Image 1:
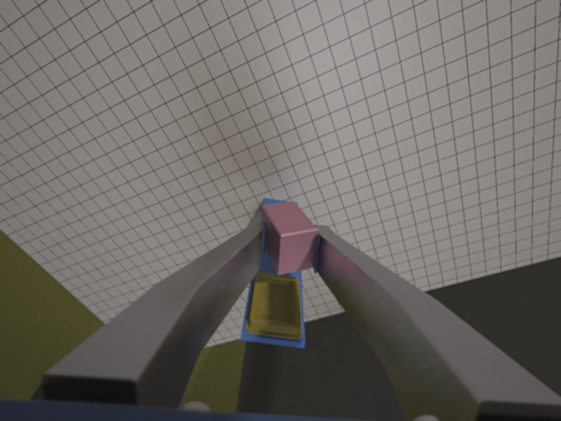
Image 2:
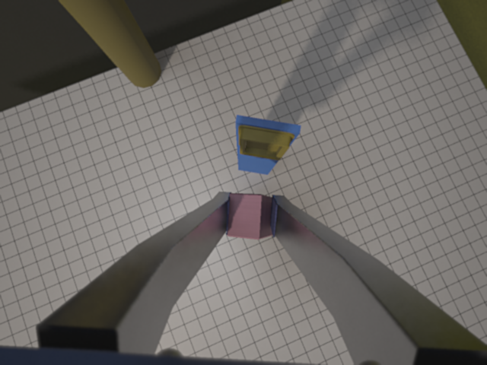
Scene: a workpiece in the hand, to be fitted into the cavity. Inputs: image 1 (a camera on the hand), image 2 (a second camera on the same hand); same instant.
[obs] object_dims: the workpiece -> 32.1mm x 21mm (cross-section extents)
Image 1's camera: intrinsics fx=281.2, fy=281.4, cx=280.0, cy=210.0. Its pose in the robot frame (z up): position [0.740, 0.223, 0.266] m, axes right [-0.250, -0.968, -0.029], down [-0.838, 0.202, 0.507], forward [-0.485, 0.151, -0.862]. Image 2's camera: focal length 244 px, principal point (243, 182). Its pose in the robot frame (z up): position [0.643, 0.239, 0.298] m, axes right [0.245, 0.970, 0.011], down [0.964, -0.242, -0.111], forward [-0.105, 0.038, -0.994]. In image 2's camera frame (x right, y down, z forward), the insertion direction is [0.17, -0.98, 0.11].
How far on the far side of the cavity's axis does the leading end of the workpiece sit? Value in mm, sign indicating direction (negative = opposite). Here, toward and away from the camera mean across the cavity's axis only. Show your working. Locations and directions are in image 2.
Image 2: leading end at (253, 195), cavity at (261, 150)
Image 1: leading end at (285, 254), cavity at (276, 297)
Let g be the gap along the axis, d the offset away from image 2's camera, and s the offset to the right in image 2
s ≈ -0.6 mm
In image 2 it looks 30.0 mm out along the axis: 0.97 g + 0.25 d = 30.0
In image 1 it looks 24.7 mm out along the axis: 0.68 g + 0.72 d - 0.13 s = 24.7
Solving: g = 29.2 mm, d = 6.6 mm
So: 6.6
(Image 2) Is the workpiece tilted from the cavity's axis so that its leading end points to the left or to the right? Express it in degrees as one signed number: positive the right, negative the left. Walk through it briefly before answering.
Leading end at (253, 195)
20 mm back along its center line: (252, 225)
If it were straight, that would be at (248, 225)
The difference has a component of 3.2 px to the right
At about 1.51 px/mm, that's 3.2 / 1.51 = 2.1 mm
Its rear end leans asin(2.1 / 20) = 6° that way, so its leading end points to the left
So: -6
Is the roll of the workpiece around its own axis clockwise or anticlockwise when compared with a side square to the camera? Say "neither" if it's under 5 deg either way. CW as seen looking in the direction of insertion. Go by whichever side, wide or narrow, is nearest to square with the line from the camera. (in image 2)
anticlockwise
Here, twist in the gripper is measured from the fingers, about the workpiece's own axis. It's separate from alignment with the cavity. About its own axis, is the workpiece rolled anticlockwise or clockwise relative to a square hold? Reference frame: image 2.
anticlockwise
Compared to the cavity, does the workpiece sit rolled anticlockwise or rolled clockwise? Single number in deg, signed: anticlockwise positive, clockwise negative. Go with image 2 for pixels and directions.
22
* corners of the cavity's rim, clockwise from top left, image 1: (261, 275), (294, 280), (294, 322), (256, 317)
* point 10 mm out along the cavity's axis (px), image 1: (279, 285)
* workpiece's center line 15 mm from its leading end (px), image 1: (287, 233)
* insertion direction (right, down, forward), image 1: [-0.16, 0.85, 0.50]
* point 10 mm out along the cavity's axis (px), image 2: (259, 165)
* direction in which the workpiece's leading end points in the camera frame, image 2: [0.06, -0.99, 0.11]
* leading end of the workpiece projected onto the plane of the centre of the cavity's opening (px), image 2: (260, 153)
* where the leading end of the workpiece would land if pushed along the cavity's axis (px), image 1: (277, 289)
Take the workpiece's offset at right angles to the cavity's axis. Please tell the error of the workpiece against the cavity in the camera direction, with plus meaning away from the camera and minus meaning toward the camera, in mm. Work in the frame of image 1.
+6.7 mm
